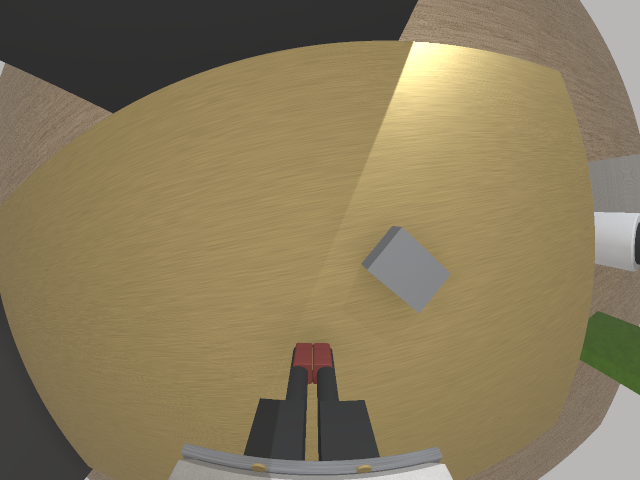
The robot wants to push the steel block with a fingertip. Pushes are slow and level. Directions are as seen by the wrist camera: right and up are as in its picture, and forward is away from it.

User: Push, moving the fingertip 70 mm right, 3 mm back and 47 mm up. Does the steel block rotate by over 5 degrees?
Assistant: Yes.

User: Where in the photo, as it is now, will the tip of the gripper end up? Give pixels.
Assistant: [418, 283]

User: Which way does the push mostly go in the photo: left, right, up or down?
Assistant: right

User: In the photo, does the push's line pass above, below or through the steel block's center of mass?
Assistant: Below it

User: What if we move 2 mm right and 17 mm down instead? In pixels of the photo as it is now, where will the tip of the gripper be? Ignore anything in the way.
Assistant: [315, 373]

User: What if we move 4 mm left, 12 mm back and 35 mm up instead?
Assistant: [304, 307]
